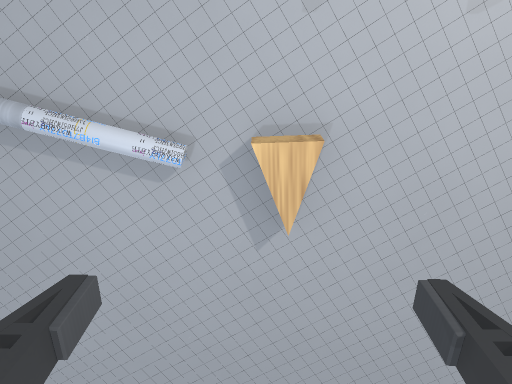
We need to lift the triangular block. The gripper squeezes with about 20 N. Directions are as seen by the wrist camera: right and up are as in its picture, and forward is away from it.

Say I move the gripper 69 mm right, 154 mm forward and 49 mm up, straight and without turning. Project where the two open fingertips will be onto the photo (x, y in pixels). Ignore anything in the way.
(301, 155) and (416, 156)

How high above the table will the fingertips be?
1 mm

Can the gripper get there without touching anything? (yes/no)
no

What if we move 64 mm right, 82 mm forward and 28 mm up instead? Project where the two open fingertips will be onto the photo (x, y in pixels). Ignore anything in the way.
(311, 182) and (474, 184)

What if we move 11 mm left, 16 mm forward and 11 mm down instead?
(85, 312) and (350, 316)

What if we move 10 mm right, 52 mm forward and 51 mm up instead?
(182, 123) and (380, 125)

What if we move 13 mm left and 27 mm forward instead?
(95, 266) and (336, 269)

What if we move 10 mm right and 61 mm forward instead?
(187, 249) and (373, 251)

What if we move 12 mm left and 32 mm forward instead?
(104, 263) and (335, 266)
